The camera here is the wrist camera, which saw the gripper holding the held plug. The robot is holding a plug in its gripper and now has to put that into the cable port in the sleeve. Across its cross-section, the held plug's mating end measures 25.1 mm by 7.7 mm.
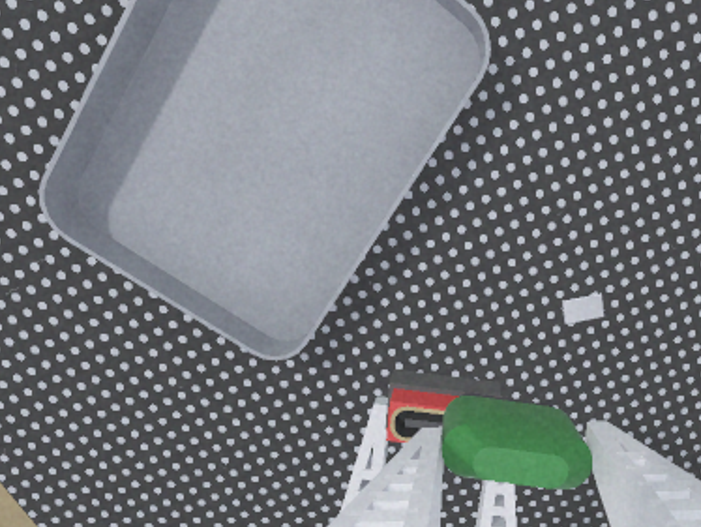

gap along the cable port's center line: 10.7 mm
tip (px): (504, 412)
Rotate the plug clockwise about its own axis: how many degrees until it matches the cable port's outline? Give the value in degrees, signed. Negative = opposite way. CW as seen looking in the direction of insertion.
-1
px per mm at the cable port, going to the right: 3.7
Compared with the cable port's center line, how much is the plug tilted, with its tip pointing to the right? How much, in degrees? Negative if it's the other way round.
-1
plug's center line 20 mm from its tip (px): (511, 436)
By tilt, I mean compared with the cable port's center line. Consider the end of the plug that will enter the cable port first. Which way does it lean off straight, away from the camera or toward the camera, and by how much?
Away from the camera, 6°
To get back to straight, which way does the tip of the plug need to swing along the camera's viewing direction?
Toward the camera
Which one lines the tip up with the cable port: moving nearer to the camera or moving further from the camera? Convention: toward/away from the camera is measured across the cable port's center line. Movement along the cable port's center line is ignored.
further
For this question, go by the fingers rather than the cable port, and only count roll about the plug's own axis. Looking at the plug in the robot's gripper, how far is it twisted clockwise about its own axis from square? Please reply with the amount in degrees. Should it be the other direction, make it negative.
11
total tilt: 6 degrees
